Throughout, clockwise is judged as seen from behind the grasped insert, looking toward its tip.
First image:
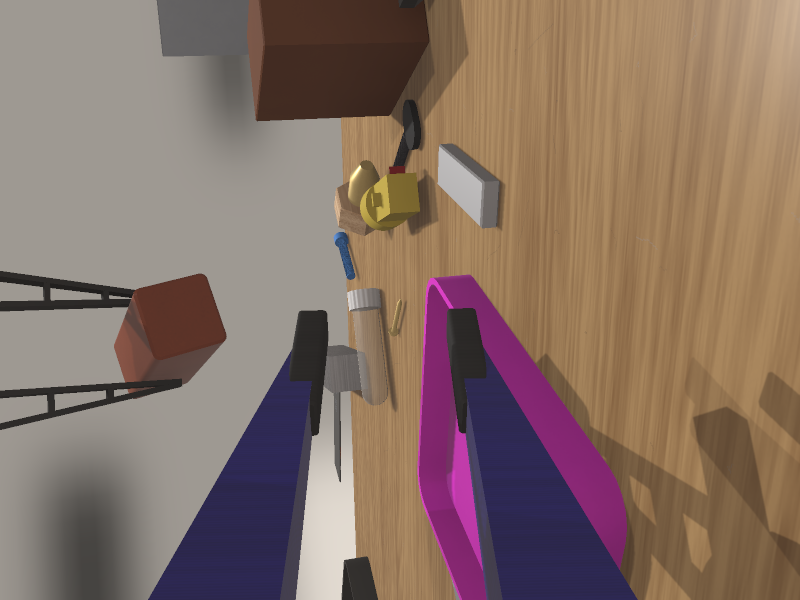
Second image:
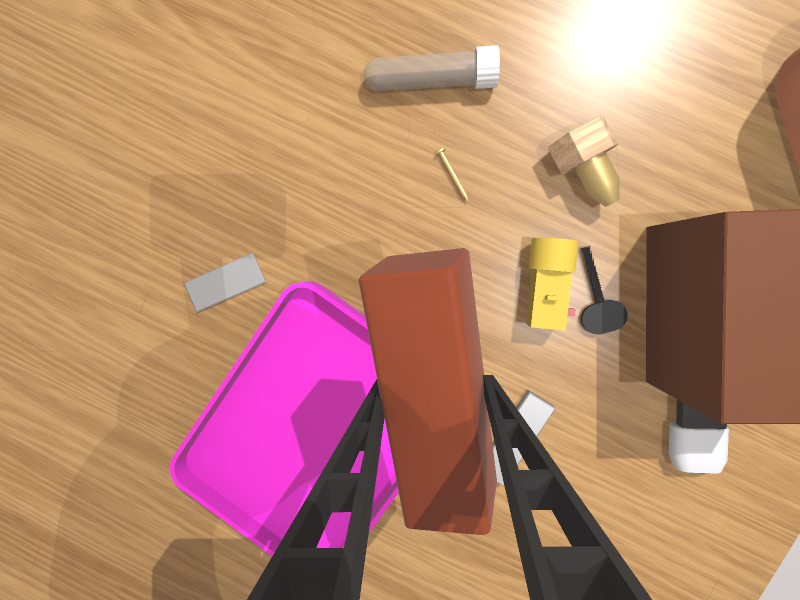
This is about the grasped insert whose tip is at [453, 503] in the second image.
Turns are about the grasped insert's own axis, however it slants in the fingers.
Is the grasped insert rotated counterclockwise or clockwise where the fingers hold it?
clockwise
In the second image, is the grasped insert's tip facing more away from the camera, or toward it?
away
